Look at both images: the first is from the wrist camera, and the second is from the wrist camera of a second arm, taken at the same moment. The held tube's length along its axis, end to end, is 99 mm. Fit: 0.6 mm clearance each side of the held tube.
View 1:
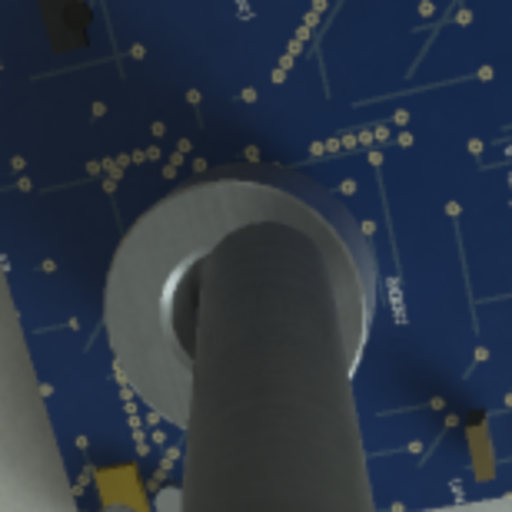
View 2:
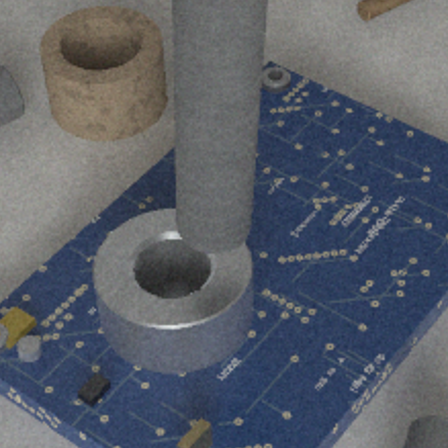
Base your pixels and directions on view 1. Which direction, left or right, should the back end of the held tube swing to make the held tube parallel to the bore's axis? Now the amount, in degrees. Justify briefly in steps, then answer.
Tip at (266,286)
50 mm back along its center line: (275,485)
If it were straight, that would be at (163,445)
The difference has a component of 109.9 px right
At about 13.94 px/mm, that's 109.9 / 13.94 = 7.9 mm
Its back end leans asin(7.9 / 50) = 9° that way, so its tip points left
Final answer: Left, 9°

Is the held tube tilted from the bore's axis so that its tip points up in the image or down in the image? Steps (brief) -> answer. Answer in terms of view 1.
Tip at (266,286)
50 mm back along its center line: (275,485)
If it were straight, that would be at (163,445)
The difference has a component of 38.1 px down in the image
At about 13.25 px/mm, that's 38.1 / 13.25 = 2.9 mm
Its back end leans asin(2.9 / 50) = 3° that way, so its tip points up in the image
Final answer: Up

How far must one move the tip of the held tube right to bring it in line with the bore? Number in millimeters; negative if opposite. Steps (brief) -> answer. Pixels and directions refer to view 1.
Tip at (266,286), bore at (233,316)
Gap along the axis ≈ 11.3 mm
Pushed straight in, it lands at (281,263)
Its miss has a component of 48.1 px right
Scale that way ≈ 9.11 px/mm
Offset = 48.1 / 9.11 = 5.3 mm
Final answer: -5.3

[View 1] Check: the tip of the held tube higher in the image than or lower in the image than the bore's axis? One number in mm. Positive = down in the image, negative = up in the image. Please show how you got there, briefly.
Tip at (266,286), bore at (233,316)
Gap along the axis ≈ 11.3 mm
Pushed straight in, it lands at (281,263)
Its miss has a component of 55.3 px up in the image
Scale that way ≈ 9.08 px/mm
Offset = 55.3 / 9.08 = 6.1 mm
Final answer: -6.1
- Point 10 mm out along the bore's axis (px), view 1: (217,339)
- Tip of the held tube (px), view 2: (213,222)
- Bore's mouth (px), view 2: (172,264)
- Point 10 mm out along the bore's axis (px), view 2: (168,227)
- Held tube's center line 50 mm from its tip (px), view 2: (219,22)
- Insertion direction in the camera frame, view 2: [0.03, 0.64, 0.76]
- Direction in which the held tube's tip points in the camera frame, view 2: [-0.02, 0.51, 0.86]
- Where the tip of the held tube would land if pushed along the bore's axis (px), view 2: (216,265)
